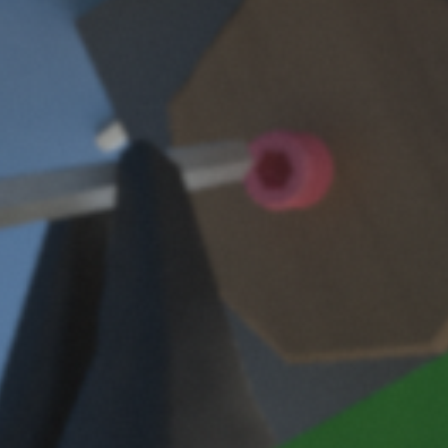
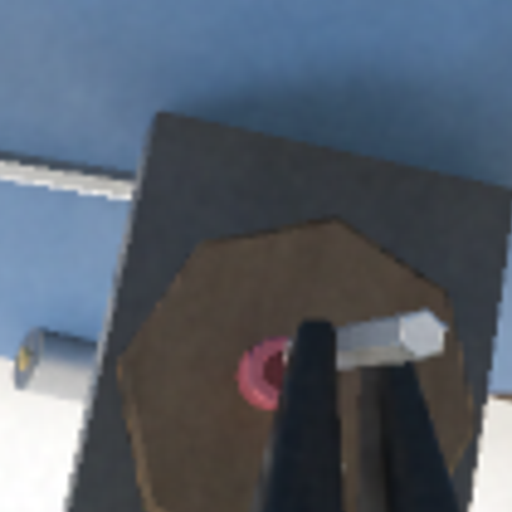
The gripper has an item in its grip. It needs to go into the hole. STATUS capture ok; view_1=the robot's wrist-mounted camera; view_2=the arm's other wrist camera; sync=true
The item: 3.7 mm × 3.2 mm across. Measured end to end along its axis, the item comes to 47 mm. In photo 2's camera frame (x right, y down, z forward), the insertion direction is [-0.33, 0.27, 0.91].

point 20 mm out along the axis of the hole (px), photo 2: (322, 350)
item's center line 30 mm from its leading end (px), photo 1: (67, 190)
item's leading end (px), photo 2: (299, 353)
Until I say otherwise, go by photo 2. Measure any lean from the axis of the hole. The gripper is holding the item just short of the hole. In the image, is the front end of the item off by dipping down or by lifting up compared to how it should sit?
up
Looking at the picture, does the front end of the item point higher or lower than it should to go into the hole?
higher
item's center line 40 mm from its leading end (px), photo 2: (399, 338)
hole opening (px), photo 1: (274, 169)
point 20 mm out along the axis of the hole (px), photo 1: (171, 174)
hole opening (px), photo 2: (280, 370)
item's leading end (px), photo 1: (235, 159)
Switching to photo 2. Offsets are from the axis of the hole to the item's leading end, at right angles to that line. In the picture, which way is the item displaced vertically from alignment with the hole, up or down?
Up
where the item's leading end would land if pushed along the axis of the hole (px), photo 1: (271, 158)
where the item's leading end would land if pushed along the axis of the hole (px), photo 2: (285, 360)
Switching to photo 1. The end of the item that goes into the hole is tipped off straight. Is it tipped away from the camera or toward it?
away
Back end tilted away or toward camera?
toward
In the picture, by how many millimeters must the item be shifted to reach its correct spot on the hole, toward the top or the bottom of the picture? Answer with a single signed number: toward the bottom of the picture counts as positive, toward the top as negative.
+1.0 mm
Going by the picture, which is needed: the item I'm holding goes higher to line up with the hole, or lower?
lower
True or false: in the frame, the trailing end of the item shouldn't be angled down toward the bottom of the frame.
True
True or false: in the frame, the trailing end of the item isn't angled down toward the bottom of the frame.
False
